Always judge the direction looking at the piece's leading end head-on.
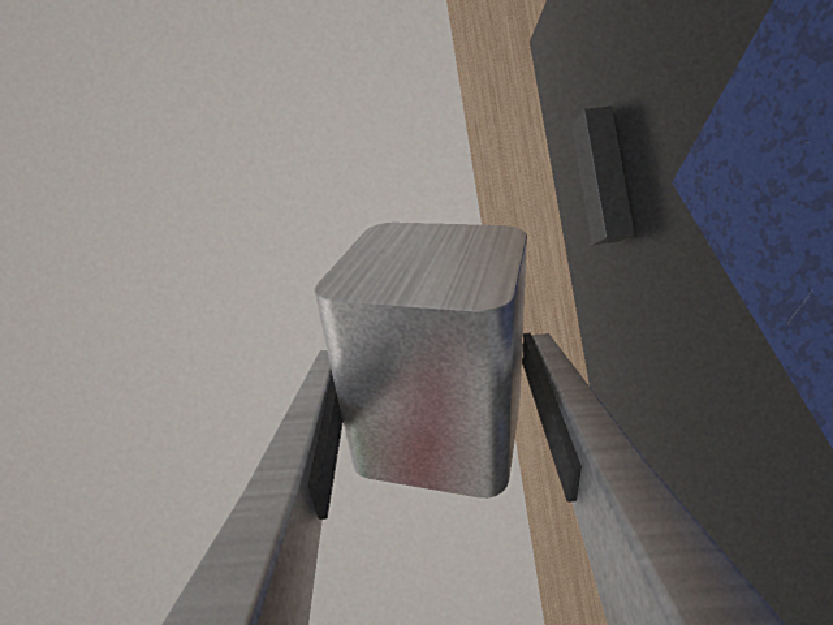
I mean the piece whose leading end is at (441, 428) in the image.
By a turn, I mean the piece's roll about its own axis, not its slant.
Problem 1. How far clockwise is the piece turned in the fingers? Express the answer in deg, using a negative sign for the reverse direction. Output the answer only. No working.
-16.3
